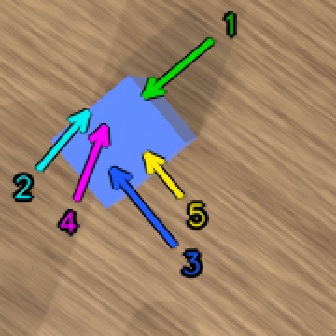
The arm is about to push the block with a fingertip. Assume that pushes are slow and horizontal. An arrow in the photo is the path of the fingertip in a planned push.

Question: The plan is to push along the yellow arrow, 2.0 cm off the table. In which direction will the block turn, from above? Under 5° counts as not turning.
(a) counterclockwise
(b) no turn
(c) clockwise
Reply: b
